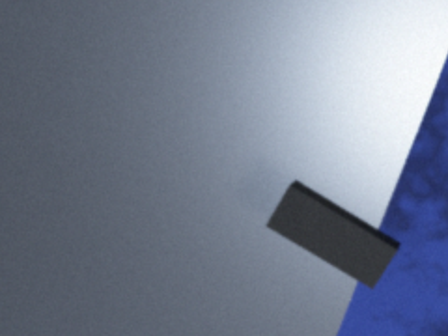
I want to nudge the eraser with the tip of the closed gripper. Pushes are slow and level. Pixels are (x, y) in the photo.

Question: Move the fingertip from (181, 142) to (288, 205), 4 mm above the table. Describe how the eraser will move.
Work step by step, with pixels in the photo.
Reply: In the photo, it goes mostly right.
The center of mass is at (334, 234).
The push's line passes through the center of mass.
Pushing right, through the center of mass, slides it with almost no turn.
Answer: It slides along with almost no turn.
